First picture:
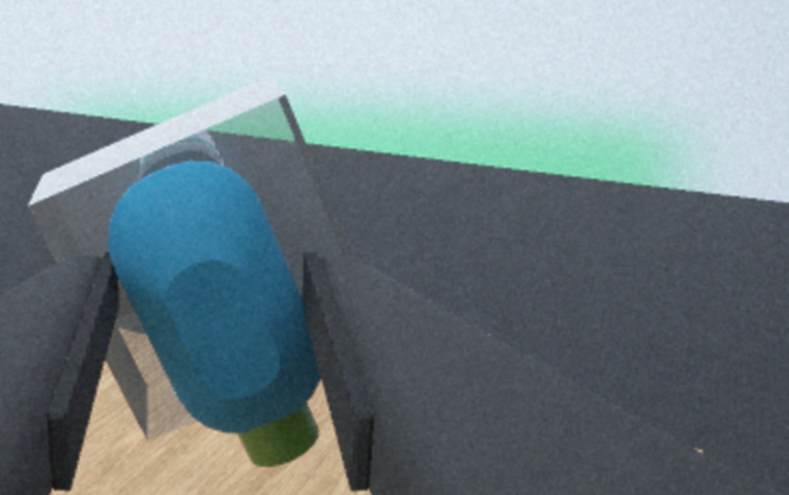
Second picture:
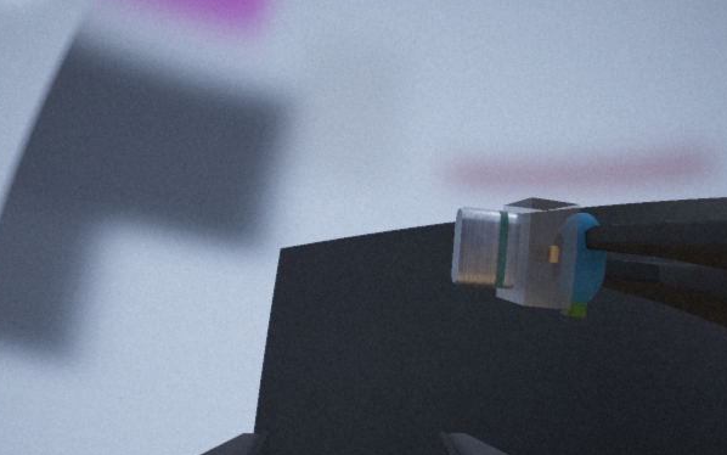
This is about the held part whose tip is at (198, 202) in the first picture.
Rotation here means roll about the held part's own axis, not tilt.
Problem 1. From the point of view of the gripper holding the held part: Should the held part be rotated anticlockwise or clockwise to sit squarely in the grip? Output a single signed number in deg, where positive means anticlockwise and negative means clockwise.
-23
